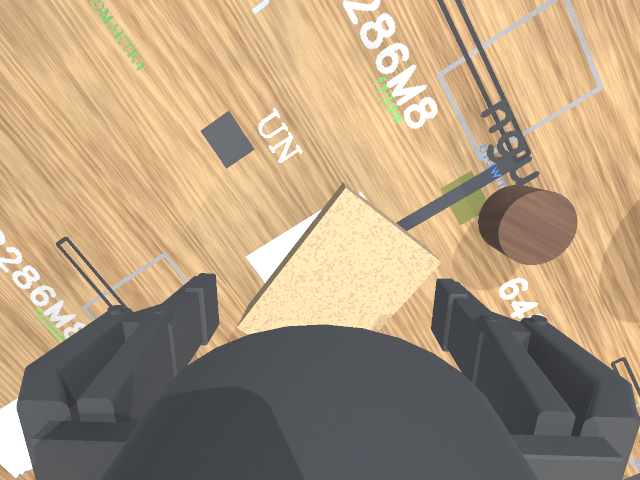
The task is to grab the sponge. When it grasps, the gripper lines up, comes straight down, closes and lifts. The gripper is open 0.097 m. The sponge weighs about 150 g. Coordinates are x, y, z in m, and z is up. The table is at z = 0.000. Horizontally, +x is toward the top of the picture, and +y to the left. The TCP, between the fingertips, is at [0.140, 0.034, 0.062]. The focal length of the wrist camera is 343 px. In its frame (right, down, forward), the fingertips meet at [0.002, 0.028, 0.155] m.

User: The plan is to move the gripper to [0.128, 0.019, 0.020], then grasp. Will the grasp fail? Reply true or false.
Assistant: true

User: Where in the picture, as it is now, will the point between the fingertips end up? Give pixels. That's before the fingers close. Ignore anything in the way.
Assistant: [350, 289]
